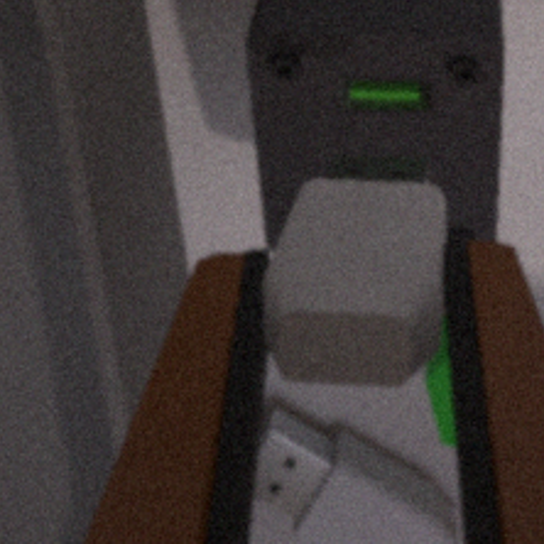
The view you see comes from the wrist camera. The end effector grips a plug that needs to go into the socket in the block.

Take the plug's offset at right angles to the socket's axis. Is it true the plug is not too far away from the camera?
Yes
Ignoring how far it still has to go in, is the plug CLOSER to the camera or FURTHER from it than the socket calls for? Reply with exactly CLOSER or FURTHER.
CLOSER
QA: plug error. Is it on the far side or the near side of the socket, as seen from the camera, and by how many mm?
Near side, 4 mm
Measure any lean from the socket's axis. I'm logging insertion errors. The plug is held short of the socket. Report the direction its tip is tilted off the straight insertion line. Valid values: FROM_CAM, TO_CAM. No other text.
FROM_CAM
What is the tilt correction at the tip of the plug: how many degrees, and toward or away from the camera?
32° toward the camera
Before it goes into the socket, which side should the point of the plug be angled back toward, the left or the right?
It should be angled back toward the left.
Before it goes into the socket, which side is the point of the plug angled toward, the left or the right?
It's angled toward the right.
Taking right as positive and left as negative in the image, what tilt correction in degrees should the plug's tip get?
-3°
